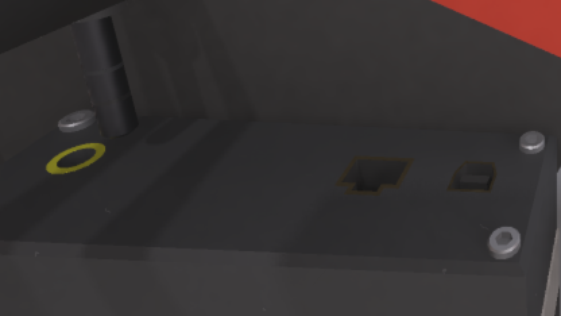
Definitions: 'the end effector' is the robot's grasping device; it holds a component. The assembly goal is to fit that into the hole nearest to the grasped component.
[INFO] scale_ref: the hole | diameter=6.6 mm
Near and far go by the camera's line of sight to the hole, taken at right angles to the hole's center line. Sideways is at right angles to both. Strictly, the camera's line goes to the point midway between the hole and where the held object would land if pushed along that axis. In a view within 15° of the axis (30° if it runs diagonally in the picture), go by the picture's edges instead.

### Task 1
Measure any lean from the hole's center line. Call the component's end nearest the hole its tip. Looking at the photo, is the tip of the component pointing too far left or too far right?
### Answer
It's pointing too far left.
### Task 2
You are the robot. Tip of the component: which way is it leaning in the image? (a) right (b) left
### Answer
b
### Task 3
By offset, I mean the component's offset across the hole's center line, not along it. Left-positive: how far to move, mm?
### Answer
8 mm
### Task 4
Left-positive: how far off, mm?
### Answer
-8 mm
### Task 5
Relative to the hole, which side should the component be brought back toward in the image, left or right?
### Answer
Left
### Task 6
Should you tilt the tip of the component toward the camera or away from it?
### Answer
away
